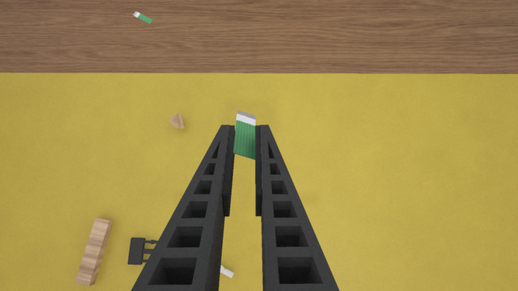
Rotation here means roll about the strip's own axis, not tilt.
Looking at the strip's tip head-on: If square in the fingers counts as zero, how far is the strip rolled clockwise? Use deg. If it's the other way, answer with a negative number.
-21
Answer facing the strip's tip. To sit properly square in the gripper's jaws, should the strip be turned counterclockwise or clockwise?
Clockwise
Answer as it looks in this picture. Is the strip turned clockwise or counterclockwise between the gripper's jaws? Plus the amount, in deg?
21° clockwise
